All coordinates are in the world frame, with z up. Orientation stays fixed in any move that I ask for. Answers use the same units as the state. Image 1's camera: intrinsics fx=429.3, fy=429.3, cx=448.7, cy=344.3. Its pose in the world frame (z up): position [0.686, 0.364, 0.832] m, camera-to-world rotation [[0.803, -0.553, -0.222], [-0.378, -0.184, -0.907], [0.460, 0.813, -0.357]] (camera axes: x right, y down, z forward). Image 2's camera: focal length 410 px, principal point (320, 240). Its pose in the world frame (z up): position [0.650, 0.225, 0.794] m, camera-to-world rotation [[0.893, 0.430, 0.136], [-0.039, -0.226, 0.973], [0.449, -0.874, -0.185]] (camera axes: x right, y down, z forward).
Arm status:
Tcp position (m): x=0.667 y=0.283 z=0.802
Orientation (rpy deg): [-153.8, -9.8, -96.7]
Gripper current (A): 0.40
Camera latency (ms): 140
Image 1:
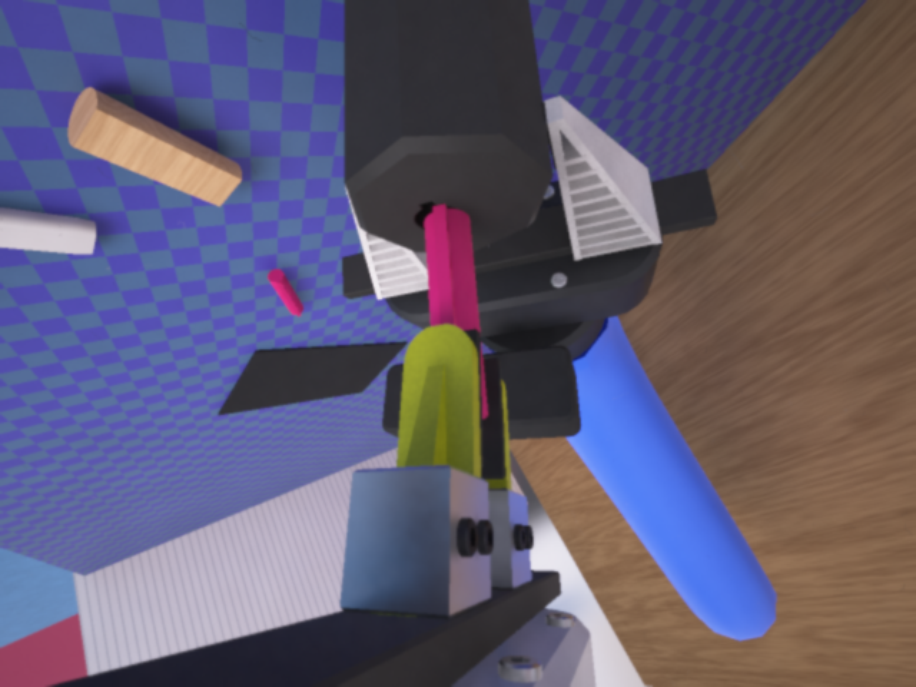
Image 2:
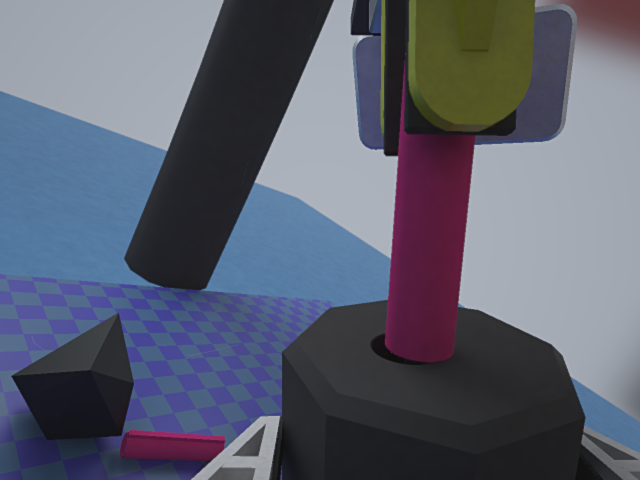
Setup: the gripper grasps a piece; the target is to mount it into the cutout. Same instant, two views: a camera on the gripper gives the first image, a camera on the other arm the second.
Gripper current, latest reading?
0.40 A

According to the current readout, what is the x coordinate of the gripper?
0.667

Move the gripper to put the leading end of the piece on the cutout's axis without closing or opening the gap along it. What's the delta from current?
x=-0.002 y=0.001 z=-0.001

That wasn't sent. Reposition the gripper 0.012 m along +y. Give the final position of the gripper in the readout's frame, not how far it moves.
x=0.667 y=0.295 z=0.802
